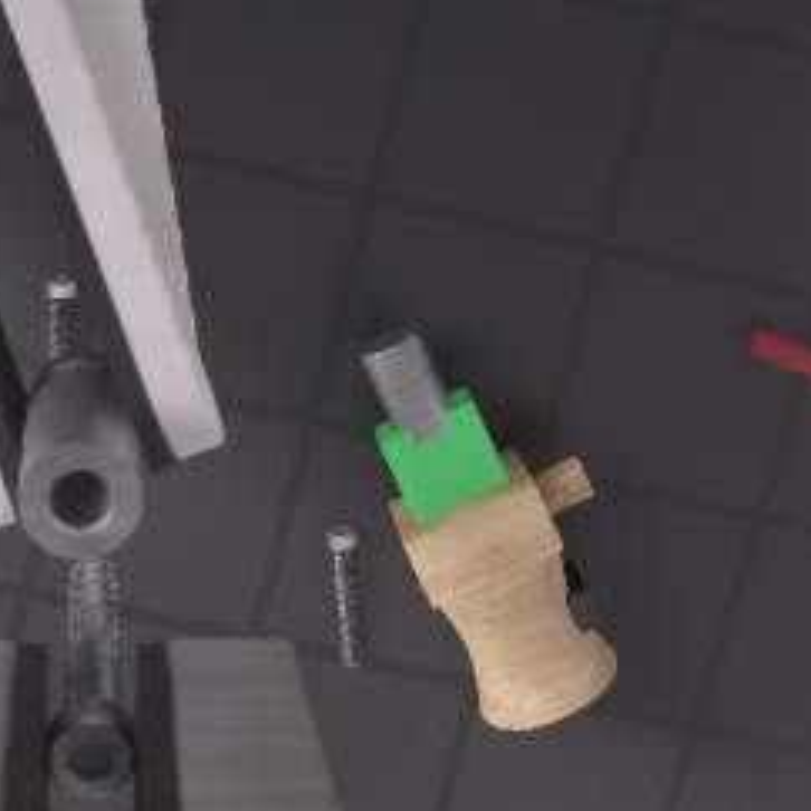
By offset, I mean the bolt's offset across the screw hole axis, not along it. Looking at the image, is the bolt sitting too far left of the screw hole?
No

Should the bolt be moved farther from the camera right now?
No

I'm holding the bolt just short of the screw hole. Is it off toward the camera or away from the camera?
It's off away from the camera.
